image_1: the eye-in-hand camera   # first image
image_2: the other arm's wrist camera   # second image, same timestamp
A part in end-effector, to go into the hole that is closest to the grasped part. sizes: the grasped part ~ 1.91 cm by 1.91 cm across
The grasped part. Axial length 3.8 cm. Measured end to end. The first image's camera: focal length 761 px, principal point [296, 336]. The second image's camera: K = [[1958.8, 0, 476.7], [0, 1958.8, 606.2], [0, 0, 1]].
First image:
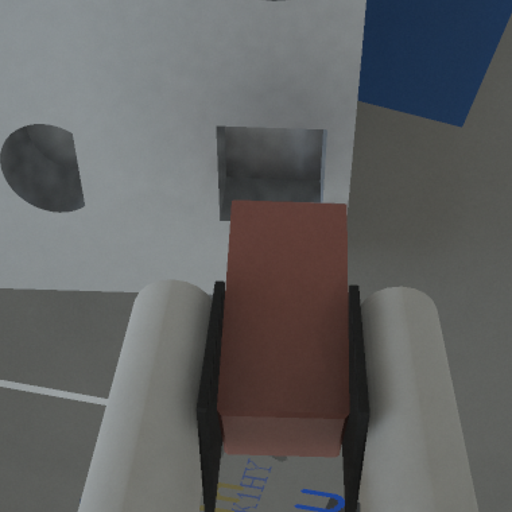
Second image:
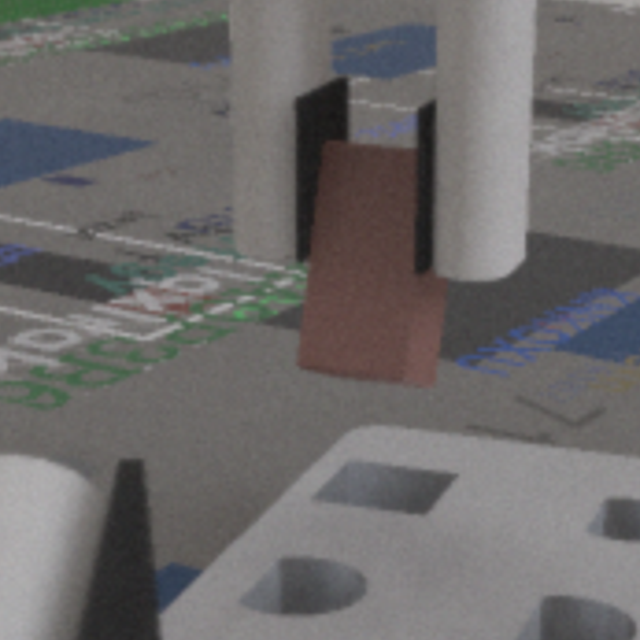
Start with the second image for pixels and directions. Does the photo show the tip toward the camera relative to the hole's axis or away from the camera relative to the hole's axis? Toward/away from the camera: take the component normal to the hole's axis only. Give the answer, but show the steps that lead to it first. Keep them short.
The second image: tip at [366, 379], hole at [386, 486]
The first image: tip at [288, 232], hole at [271, 177]
Let g be the gap along the axis, d the offset away from the second image's camera, and s the offset to the right in the second image
s ≈ -3.6 mm
In the second image it looks 18.4 mm out along the axis: 0.93 g + 0.37 d = 18.4
In the first image it looks 9.3 mm out along the axis: 0.49 g + 0.81 d + 0.31 s = 9.3
Solving: g = 19.3 mm, d = 1.2 mm
So: Away

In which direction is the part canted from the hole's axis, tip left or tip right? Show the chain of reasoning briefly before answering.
Tip at [366, 379]
30 mm back along its center line: [388, 204]
If it were straight, that would be at [367, 206]
The difference has a component of 20.8 px right
At about 5.96 px/mm, that's 20.8 / 5.96 = 3.5 mm
Its rear end leans asin(3.5 / 30) = 7° that way, so its tip points left
So: Left

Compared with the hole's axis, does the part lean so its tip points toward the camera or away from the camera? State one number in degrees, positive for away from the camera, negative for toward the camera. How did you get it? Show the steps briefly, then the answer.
If it were straight, the part would be seen about 71° from end-on
It's seen about 92° from end-on
Its rear end leans 92 - 71 = 21° away from the camera, so its tip points toward the camera
So: -21

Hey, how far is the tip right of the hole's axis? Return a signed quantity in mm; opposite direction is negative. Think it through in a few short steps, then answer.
Tip at [366, 379], hole at [386, 486]
Gap along the axis ≈ 19.4 mm
Pushed straight in, it lands at [365, 484]
Its miss has a component of 20.3 px left
Scale that way ≈ 5.7 px/mm
Offset = 20.3 / 5.7 = 3.6 mm
So: -3.6

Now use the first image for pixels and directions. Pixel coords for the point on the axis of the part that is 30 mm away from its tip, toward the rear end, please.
[283, 388]

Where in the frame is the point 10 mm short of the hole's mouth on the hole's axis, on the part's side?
[269, 204]

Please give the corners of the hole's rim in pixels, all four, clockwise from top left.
[216, 125], [327, 129], [321, 224], [219, 220]

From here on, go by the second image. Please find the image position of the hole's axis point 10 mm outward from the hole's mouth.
[386, 433]

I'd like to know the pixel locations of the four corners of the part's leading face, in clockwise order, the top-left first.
[300, 369], [401, 381], [429, 389], [333, 377]

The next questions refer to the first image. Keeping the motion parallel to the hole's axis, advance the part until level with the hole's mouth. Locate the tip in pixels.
[290, 177]

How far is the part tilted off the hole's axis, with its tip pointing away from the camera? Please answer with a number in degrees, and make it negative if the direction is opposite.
-22

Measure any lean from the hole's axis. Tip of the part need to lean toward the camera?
No
